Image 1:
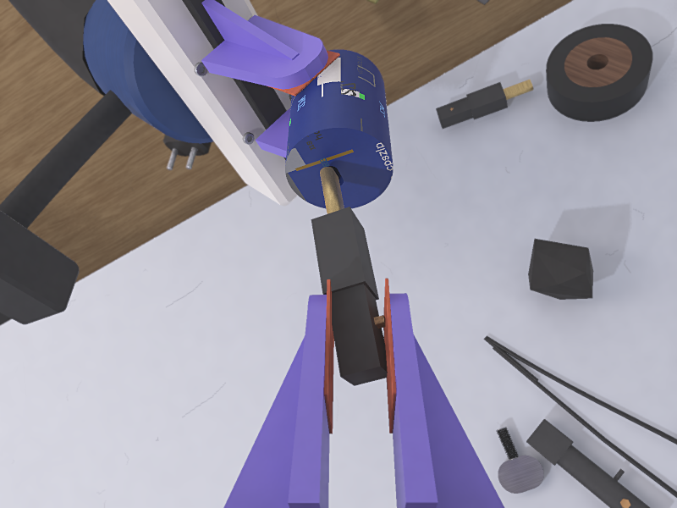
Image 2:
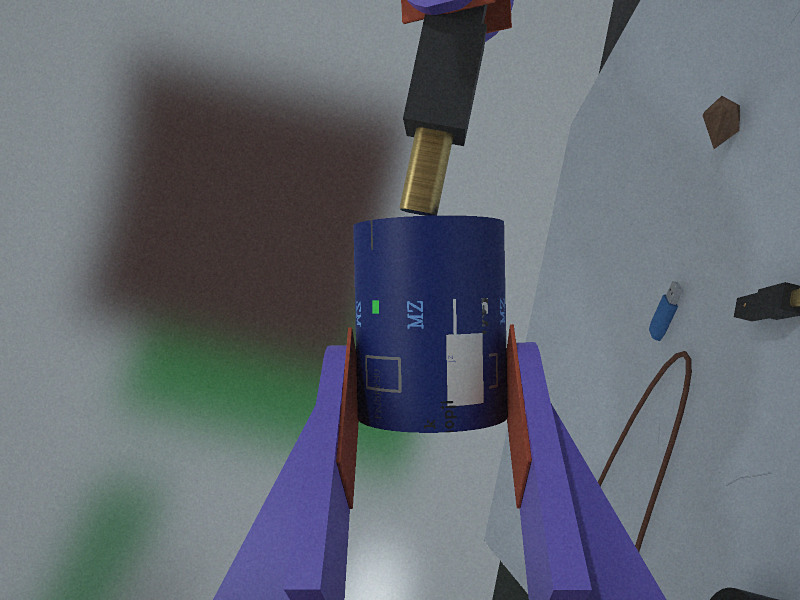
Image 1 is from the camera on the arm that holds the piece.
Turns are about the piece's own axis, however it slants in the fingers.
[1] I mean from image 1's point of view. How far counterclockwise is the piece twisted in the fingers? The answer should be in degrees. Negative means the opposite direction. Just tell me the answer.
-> 17.4
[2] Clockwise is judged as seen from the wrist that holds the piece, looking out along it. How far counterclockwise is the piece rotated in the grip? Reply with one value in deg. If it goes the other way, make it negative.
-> 17.4
